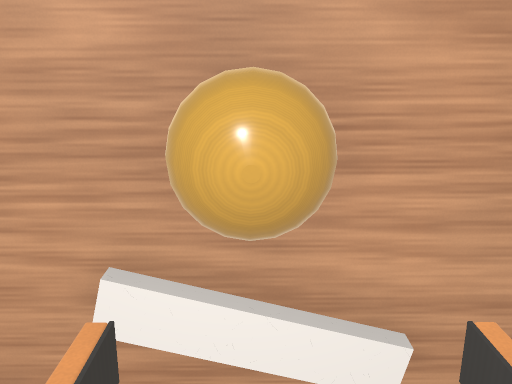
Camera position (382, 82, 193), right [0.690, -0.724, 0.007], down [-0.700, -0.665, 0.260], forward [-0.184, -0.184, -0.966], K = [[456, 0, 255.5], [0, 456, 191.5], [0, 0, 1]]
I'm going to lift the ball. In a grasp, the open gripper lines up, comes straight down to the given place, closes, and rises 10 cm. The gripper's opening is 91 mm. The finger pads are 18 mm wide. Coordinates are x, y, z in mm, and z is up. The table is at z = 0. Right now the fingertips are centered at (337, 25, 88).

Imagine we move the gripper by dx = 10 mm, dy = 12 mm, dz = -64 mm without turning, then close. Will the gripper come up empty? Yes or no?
Yes
